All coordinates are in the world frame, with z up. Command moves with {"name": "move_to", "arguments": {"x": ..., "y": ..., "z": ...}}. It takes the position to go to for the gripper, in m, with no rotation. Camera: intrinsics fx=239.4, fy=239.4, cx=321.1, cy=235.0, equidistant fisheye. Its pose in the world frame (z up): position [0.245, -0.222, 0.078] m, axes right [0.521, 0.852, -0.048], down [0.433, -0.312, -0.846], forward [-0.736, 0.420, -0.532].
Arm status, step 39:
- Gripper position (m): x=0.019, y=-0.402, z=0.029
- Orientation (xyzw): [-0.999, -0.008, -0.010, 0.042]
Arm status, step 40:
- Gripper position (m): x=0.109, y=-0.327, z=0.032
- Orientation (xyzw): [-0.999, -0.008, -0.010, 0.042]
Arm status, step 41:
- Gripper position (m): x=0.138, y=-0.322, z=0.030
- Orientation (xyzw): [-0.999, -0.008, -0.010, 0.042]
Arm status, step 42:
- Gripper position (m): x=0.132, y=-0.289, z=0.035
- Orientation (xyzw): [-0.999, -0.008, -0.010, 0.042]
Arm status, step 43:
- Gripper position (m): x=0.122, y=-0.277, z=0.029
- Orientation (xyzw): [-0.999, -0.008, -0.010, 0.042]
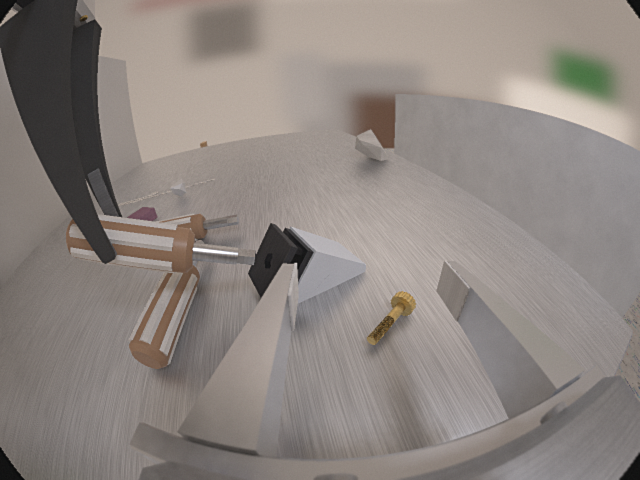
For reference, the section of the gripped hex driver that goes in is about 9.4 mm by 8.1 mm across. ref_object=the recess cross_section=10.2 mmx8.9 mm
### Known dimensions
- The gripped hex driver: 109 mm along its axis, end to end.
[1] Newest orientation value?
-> [-0.999, -0.008, -0.010, 0.042]

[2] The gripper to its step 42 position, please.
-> {"name": "move_to", "arguments": {"x": 0.132, "y": -0.289, "z": 0.035}}
